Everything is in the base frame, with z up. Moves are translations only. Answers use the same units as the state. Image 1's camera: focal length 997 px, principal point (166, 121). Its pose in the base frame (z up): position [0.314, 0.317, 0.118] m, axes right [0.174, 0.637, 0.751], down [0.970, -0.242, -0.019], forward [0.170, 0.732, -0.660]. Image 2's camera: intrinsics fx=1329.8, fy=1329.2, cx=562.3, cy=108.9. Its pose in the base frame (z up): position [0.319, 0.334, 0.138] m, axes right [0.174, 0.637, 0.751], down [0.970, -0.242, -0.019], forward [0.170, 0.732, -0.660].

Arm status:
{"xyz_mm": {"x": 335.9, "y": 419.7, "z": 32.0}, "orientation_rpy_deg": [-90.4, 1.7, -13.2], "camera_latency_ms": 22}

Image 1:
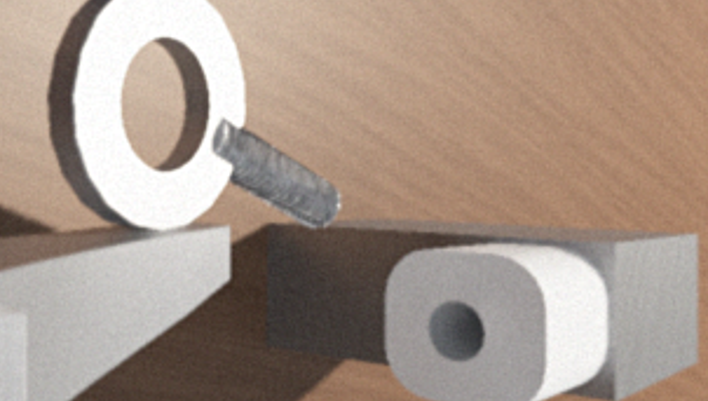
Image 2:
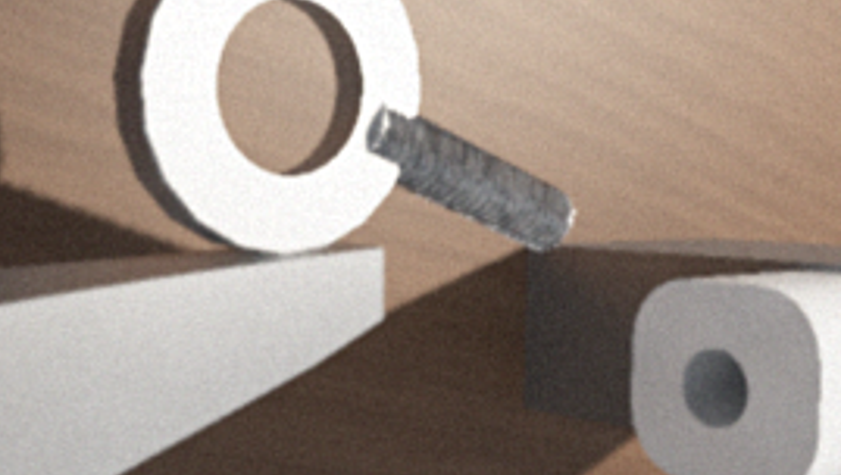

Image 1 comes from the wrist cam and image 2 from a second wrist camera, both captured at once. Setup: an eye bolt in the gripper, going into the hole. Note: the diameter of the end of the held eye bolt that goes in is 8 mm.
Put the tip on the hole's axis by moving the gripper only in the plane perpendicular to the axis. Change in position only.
{"x": 17.0, "y": -5.3, "z": 20.6}

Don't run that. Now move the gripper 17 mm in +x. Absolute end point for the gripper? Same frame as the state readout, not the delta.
{"x": 352.9, "y": 419.7, "z": 32.0}
